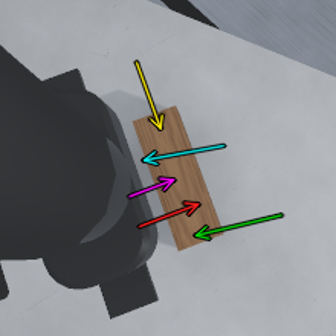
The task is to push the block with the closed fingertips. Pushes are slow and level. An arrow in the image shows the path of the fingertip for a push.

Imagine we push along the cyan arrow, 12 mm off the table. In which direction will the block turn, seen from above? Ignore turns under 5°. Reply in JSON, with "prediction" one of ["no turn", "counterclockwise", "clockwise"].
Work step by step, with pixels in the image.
The push goes from (224, 145) to (144, 160).
In the image, it goes mostly left.
The center of mass is at (178, 178).
The push's line passes above the center of mass.
Pushing left, above the center of mass, turns it counterclockwise.
Answer: {"prediction": "counterclockwise"}
